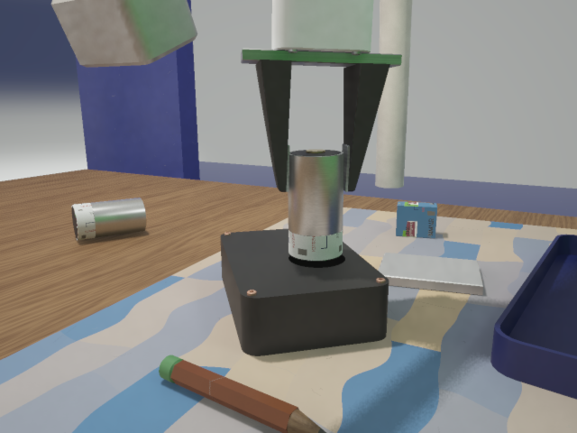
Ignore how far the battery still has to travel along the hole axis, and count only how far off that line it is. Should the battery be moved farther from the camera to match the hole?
No

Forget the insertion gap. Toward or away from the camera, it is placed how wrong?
Too far away from the camera

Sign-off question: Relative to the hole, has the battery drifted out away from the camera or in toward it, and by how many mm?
Out away from the camera, 5.8 mm
